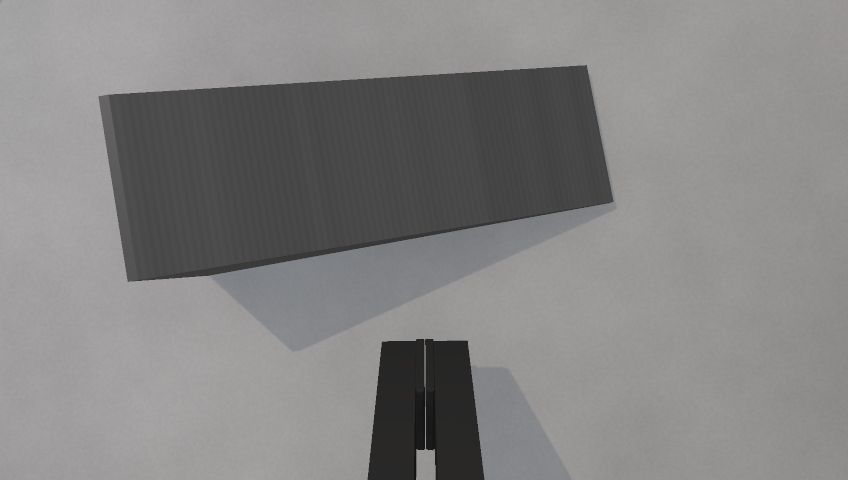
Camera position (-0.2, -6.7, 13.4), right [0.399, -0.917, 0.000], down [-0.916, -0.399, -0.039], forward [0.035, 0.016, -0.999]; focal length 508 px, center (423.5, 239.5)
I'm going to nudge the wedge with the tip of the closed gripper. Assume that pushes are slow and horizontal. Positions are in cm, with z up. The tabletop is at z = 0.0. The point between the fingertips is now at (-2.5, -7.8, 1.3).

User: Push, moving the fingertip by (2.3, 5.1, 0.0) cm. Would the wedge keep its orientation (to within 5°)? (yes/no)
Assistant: no
